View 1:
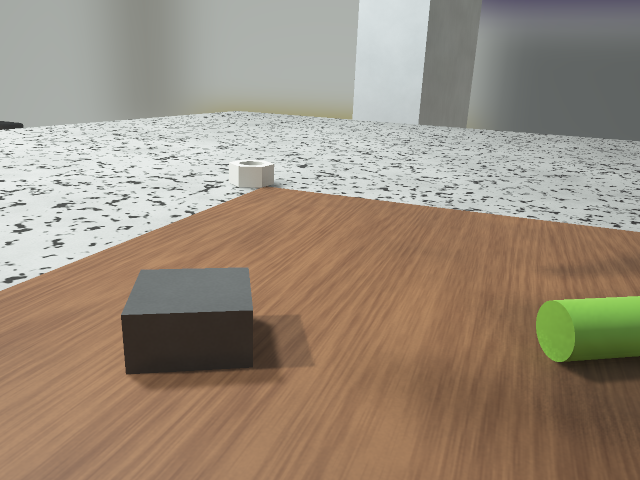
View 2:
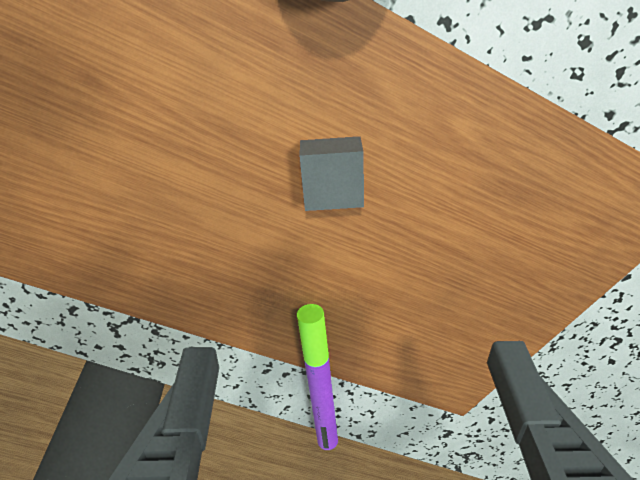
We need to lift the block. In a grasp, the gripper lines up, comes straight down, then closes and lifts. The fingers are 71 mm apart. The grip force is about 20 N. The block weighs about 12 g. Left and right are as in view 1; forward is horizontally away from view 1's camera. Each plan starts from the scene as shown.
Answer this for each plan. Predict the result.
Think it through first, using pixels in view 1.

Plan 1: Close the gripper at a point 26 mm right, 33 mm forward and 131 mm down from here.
Open fingertips: (247, 256) and (241, 346)
Their height above the table: 1 mm
Way in: a finger hits the block at (227, 299).
Answer: A finger hits the block on the way in.

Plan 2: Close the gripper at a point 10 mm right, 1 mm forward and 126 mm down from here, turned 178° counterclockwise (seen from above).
Open fingertips: (191, 271) and (132, 401)
Their height above the table: 7 mm
Way in: clear.
The fingers overlap it by 9 mm from their tips.
Width at the pads: 29 mm
Once gripped, the pads press on it about 5° from head-on.
Weight: about 12 g
Center of mass: (193, 315), 6 mm horizontally from the middle of where it's gripped
The pads can hold that.
Answer: It's held firmly, and lifts cleanly.

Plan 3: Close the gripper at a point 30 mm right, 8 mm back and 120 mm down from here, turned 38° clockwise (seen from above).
Open fingertips: (113, 383) and (312, 273)
Their height above the table: 13 mm
Way in: clear.
The fingers overlap it by 3 mm from their tips.
They meet a corner or a slope.
That's too steep for friction to hold.
Answer: It slips out as the fingers close.
